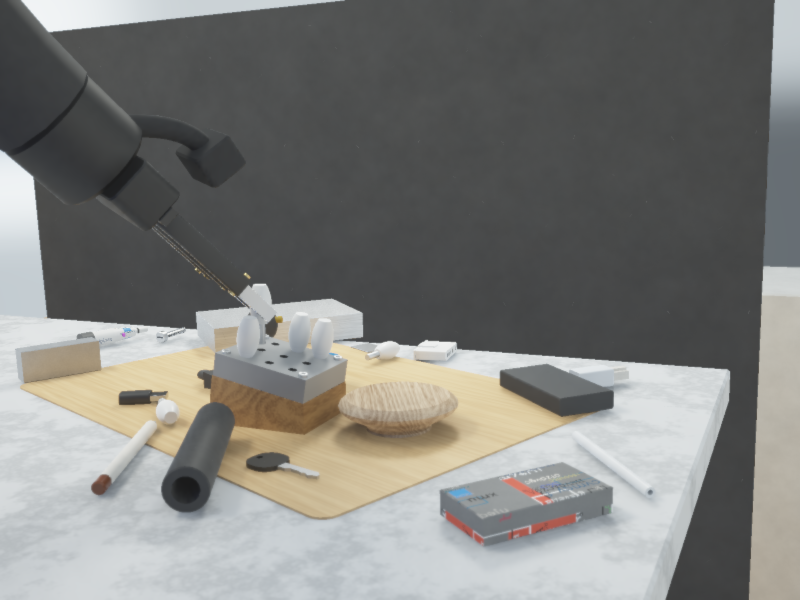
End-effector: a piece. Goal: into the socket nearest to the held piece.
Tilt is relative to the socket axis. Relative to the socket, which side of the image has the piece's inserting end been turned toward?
Right
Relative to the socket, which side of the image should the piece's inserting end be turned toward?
Left
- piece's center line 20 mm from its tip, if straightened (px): [264, 317]
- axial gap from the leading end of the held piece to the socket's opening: 4.4 mm
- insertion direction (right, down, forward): [-0.14, 0.96, 0.25]
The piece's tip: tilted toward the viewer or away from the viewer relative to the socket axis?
toward
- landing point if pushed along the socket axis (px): [261, 349]
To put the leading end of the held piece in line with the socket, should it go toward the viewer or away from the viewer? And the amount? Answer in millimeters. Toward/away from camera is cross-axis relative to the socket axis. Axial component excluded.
Can't tell exactly from this view: probably between 2.0 mm toward and 8.0 mm away. A closer look or another angle would help.
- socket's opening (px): [261, 349]
